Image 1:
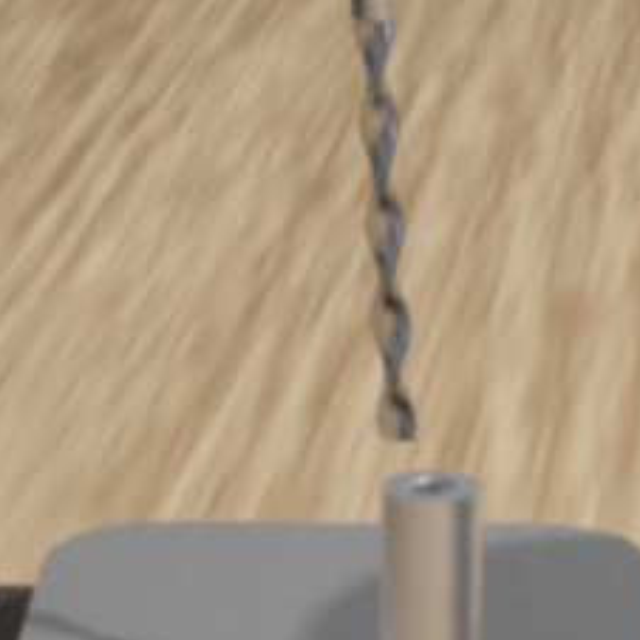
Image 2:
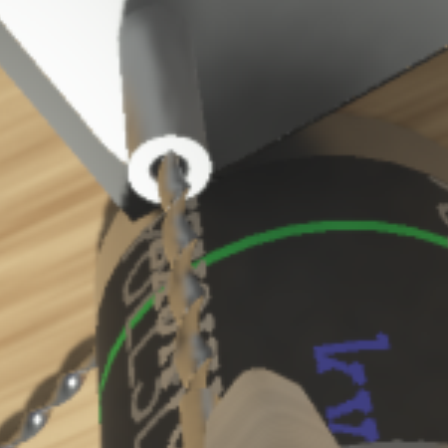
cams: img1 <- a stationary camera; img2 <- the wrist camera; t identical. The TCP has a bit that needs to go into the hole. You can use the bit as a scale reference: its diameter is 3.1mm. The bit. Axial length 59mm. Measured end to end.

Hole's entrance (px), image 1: (430, 485)
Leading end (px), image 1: (396, 438)
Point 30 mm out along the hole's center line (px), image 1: (432, 100)
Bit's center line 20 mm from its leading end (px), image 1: (382, 182)
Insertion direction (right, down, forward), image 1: [0.03, 0.93, 0.36]
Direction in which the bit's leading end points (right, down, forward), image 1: [0.08, 0.94, 0.32]
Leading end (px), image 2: (171, 163)
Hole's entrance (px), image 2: (169, 169)
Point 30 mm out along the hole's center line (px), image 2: (195, 400)
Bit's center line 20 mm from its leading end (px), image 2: (187, 300)
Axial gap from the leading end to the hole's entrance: 3.2 mm
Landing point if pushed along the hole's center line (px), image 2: (169, 142)
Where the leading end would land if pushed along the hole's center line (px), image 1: (396, 478)
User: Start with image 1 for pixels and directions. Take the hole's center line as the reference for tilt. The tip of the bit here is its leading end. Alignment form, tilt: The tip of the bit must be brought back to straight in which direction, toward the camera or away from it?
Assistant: The tip must be brought back 1.7° away from the camera.
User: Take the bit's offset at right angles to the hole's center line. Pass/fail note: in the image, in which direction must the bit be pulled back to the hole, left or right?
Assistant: Right
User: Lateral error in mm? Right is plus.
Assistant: -2.6 mm
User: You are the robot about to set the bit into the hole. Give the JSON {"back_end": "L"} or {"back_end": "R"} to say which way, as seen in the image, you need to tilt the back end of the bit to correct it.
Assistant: {"back_end": "R"}
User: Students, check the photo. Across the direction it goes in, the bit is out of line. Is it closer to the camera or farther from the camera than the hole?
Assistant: Farther
